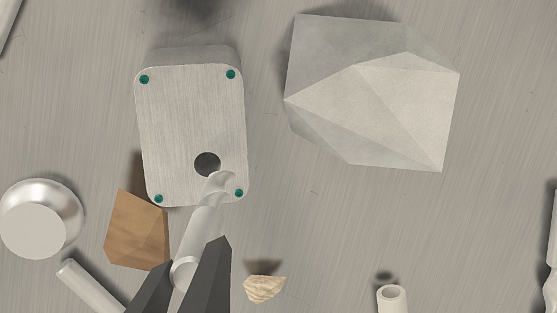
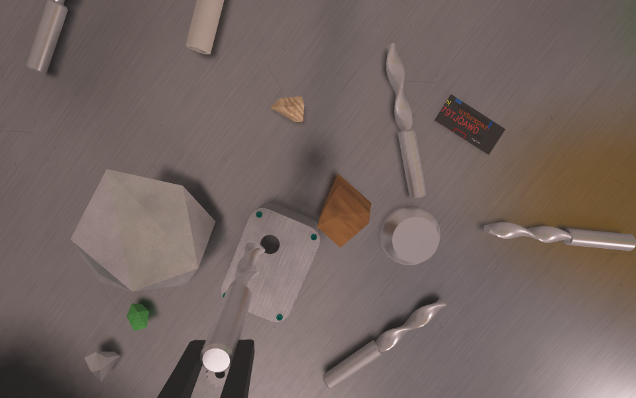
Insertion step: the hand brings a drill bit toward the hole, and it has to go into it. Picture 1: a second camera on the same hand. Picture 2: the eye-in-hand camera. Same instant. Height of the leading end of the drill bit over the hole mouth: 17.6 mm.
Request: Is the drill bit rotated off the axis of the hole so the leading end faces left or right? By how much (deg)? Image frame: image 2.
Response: left, 1°
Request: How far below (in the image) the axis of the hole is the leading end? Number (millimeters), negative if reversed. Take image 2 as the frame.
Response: -2
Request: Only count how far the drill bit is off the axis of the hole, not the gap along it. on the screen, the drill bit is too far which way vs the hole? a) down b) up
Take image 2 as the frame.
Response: b
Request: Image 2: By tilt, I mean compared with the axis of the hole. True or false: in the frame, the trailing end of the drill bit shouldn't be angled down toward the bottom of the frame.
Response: True
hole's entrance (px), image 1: (207, 164)
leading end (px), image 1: (221, 176)
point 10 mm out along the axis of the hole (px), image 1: (207, 172)
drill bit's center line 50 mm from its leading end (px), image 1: (210, 211)
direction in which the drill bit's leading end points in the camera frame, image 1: [0.00, -0.24, 0.97]
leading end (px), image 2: (255, 247)
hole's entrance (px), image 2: (269, 244)
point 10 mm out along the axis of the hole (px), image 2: (268, 247)
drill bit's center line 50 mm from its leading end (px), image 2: (242, 284)
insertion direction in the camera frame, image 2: [-0.01, -0.11, 0.99]
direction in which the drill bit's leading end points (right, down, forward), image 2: [-0.02, -0.27, 0.96]
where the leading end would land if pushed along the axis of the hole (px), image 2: (259, 241)
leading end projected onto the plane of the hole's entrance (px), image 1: (222, 161)
